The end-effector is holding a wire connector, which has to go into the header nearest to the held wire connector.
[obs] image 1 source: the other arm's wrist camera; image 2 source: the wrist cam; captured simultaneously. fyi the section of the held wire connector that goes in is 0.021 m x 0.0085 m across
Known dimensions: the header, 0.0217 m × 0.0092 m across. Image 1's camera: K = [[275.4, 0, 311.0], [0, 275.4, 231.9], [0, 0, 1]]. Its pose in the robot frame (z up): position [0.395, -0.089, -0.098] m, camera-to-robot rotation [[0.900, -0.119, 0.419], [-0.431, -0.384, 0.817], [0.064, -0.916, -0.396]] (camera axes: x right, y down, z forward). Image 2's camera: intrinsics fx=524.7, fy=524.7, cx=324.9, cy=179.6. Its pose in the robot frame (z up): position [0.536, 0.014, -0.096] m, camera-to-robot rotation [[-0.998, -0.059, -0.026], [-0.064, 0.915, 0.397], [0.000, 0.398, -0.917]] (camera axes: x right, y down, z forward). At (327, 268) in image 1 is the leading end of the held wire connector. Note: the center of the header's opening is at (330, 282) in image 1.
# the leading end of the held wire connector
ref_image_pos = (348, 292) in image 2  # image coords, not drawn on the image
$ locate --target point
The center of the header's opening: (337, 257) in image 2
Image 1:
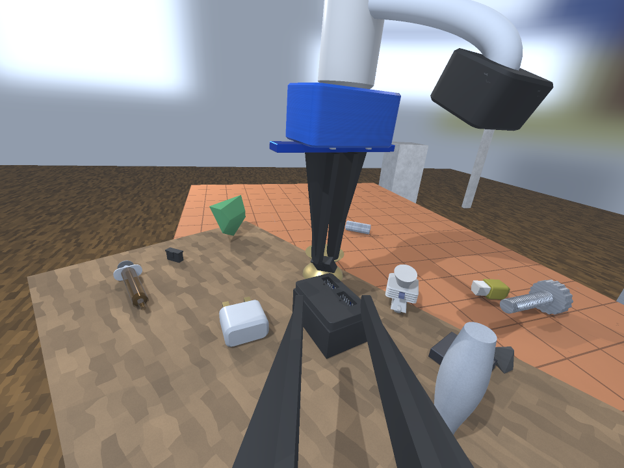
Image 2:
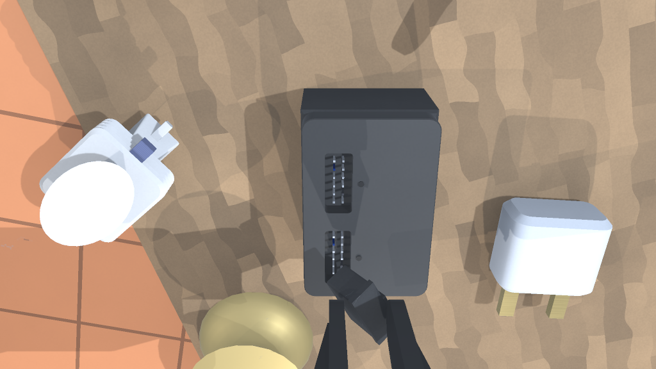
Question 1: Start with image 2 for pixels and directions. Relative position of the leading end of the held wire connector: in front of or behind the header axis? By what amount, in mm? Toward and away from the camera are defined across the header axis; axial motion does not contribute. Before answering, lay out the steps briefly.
Image 2: leading end at (348, 292), header at (337, 257)
Image 1: leading end at (327, 268), header at (330, 282)
Let g be the gap along the axis, d the offset away from image 2's camera, and s the offset to the right in image 2
s ≈ 2.8 mm
In image 2 it looks 11.5 mm out along the axis: 0.53 g + 0.85 d - 0.01 s = 11.5
In image 1 it looks 13.8 mm out along the axis: 0.84 g + 0.42 d - 0.35 s = 13.8
Solving: g = 15.7 mm, d = 3.8 mm
Final answer: Behind, 3.8 mm
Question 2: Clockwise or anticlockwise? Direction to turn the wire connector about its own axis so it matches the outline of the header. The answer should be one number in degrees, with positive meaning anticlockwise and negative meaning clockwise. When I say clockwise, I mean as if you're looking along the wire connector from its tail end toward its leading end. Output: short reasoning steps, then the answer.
Across its leading end, its midline runs from (338, 301) to (357, 283)
Matched to the header, that would run from (337, 296) to (358, 288)
So it's rolled about 29° anticlockwise
Final answer: -29
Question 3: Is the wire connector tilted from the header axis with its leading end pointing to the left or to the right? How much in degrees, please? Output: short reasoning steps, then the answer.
Leading end at (348, 292)
10 mm back along its center line: (366, 307)
If it were straight, that would be at (349, 311)
The difference has a component of 17.7 px to the right
At about 3.2 px/mm, that's 17.7 / 3.2 = 5.5 mm
Its tail end leans asin(5.5 / 10) = 33° that way, so its leading end points to the left
Final answer: Left, 33°
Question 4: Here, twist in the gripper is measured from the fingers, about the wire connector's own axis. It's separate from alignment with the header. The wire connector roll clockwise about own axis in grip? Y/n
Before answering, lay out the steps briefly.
Across its leading end, its midline runs from (338, 301) to (357, 283)
Square in the fingers, that would run from (337, 296) to (358, 288)
So it's rolled about 30° anticlockwise
Final answer: No
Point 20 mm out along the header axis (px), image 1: (332, 265)
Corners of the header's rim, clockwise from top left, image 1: (320, 278), (328, 276), (340, 287), (332, 289)
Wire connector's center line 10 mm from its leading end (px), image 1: (323, 262)
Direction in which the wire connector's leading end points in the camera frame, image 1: [0.40, 0.66, 0.63]
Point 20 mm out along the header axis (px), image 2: (339, 291)
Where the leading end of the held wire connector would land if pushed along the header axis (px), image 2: (346, 266)
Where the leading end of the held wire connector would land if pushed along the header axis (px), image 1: (325, 281)
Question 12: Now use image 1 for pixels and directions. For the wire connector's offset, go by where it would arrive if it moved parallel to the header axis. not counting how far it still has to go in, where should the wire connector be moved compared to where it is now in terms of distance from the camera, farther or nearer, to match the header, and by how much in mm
nearer, 1.1 mm
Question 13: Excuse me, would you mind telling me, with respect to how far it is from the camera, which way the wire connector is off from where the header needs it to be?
Too far from the camera
